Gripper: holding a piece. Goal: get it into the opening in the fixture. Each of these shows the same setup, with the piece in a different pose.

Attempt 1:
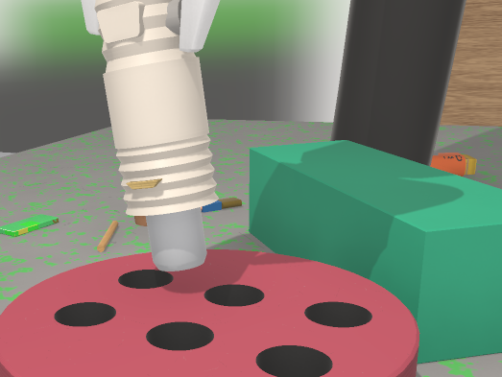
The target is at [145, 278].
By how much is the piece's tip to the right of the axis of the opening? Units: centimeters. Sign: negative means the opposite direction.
1.33

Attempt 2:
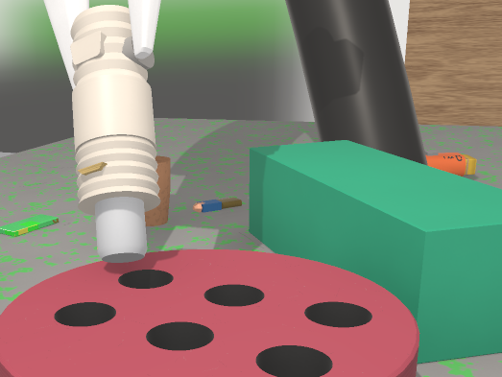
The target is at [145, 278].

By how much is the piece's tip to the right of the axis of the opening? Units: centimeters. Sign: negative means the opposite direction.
-0.85

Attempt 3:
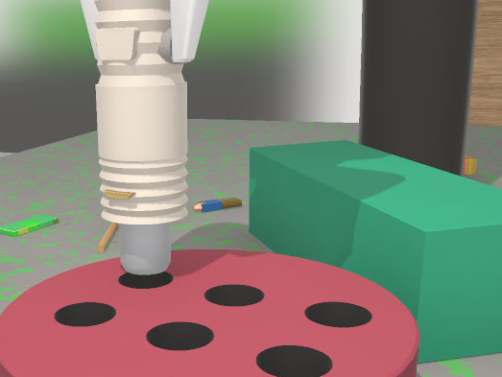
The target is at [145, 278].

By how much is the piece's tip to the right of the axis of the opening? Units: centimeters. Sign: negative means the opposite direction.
0.02

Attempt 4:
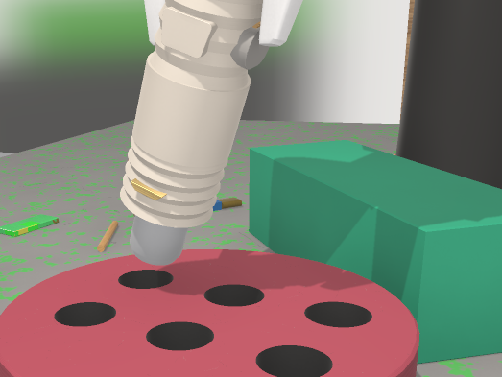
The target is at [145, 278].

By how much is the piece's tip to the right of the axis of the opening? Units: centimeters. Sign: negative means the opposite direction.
0.36

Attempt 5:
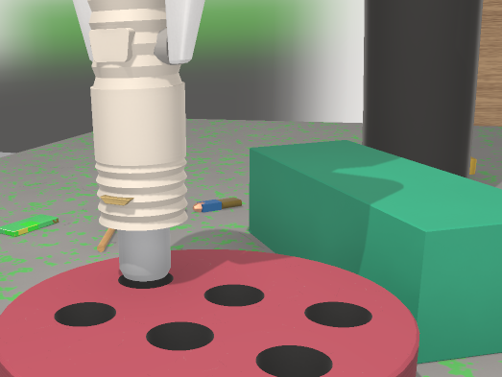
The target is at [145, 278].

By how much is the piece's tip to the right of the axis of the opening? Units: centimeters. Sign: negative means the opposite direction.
0.00

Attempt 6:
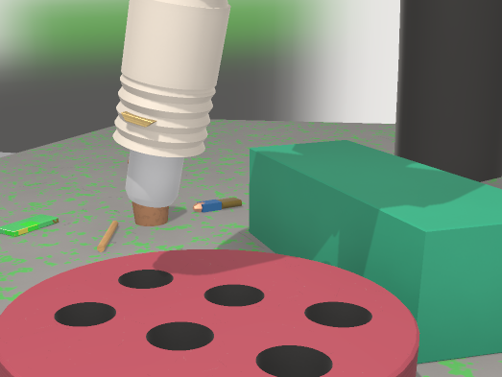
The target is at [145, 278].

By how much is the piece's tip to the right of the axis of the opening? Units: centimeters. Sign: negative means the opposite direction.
0.30

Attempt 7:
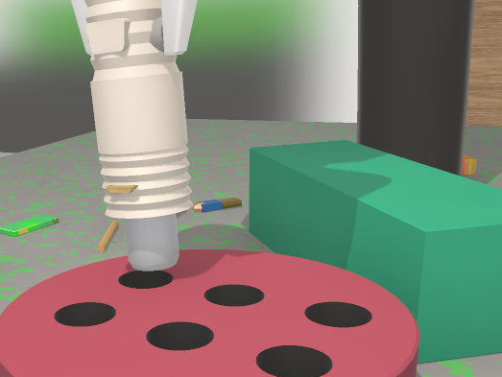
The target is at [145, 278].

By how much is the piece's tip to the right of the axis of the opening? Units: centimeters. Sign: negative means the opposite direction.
0.36

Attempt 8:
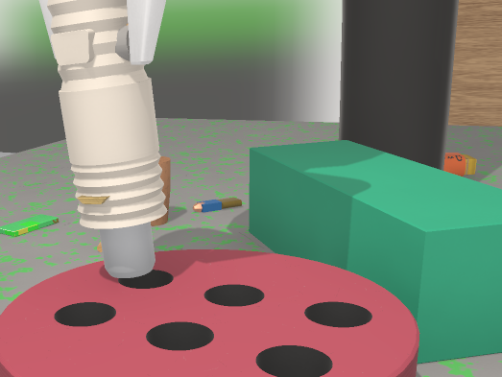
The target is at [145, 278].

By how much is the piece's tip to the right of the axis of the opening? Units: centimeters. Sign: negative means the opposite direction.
-0.55
